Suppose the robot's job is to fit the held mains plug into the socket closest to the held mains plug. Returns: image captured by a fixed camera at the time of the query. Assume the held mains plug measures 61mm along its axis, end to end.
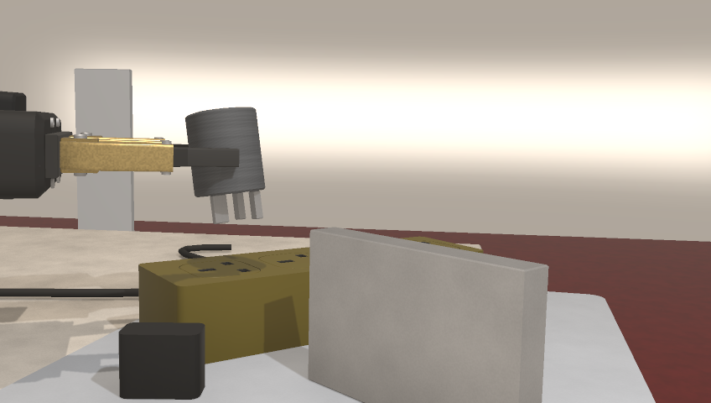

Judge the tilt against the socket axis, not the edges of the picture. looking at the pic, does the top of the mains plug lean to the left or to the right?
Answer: left
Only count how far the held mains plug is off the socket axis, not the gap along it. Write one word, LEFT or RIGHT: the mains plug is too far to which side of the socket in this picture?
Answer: RIGHT
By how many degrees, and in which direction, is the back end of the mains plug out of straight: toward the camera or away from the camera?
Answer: 5°, away from the camera
